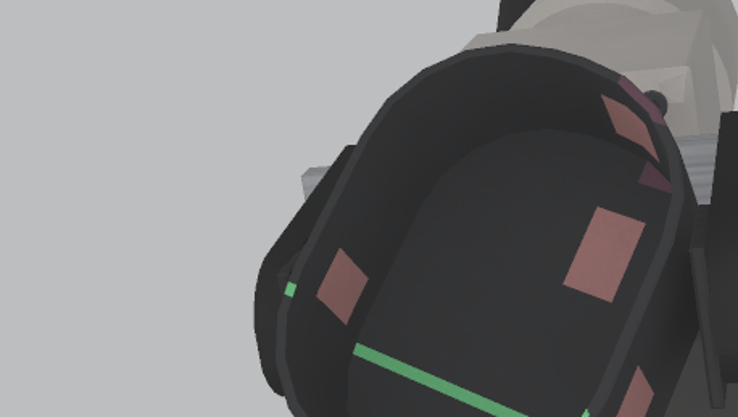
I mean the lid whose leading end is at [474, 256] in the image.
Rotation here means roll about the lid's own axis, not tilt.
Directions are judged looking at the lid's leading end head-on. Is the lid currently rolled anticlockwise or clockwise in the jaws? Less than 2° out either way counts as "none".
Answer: clockwise

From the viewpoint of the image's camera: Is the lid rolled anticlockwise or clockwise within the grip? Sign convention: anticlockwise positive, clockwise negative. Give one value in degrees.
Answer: -24

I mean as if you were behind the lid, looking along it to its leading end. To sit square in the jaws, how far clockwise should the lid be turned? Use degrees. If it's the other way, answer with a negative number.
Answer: 24

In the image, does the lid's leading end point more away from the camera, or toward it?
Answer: toward
